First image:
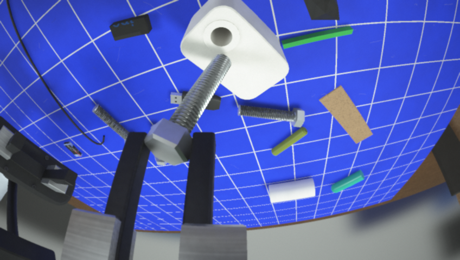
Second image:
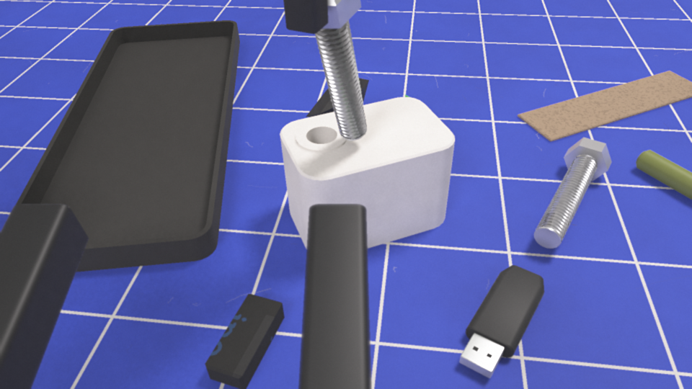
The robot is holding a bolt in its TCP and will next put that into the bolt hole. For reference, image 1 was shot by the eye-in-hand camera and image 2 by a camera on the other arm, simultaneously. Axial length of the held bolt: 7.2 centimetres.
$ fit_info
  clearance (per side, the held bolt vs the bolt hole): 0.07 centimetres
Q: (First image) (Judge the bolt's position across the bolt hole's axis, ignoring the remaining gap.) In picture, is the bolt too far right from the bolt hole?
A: Yes
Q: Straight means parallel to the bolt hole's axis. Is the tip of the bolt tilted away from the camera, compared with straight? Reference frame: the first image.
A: No
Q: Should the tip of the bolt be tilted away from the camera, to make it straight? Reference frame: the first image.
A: Yes
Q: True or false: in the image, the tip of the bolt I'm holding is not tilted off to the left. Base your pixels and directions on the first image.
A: True
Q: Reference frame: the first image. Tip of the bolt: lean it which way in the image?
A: Left
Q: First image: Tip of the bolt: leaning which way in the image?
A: Right
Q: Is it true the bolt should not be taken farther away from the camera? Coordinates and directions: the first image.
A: Yes
